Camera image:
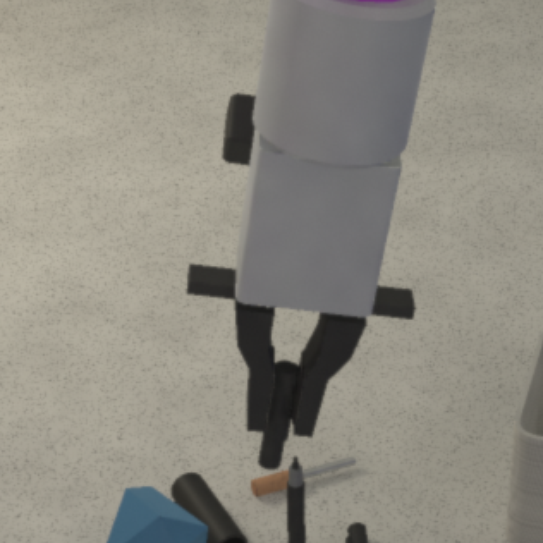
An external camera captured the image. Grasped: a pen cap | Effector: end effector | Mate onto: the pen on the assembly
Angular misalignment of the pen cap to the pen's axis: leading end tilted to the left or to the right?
Left
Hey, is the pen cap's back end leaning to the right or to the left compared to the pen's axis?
Right
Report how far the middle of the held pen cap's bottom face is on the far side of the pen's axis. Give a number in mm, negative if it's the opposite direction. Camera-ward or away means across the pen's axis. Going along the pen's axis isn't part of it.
-6.1
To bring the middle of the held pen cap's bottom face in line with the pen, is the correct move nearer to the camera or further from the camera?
Further
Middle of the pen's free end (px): [295, 457]
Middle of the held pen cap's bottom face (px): [269, 463]
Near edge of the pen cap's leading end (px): [269, 470]
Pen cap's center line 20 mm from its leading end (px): [276, 423]
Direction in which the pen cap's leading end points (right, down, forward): [-0.17, 0.83, 0.53]
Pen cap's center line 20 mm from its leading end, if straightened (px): [268, 423]
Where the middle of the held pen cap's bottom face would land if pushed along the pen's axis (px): [269, 467]
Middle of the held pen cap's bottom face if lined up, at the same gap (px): [295, 453]
